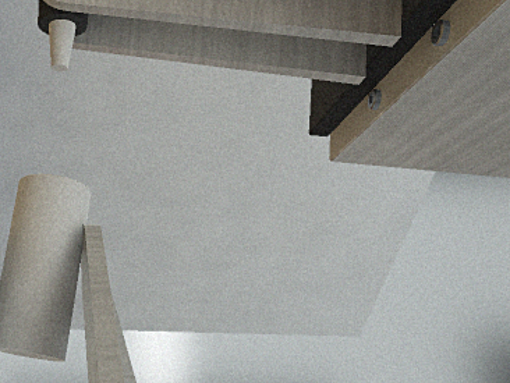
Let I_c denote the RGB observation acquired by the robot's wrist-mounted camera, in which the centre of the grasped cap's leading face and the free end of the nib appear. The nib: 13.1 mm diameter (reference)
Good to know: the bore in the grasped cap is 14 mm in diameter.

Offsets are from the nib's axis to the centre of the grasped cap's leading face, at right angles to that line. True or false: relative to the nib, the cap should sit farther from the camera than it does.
False
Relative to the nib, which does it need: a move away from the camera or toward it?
toward
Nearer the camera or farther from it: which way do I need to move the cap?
Nearer the camera.
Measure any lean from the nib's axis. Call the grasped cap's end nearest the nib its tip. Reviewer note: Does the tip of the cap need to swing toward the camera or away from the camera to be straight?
The tip needs to swing 5° toward the camera.
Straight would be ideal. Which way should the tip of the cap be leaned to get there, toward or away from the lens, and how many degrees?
Toward the lens, 5°
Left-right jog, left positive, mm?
1 mm
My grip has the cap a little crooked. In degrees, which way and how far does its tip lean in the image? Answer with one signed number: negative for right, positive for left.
-6°
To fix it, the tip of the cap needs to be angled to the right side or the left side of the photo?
It needs to be angled to the left side.
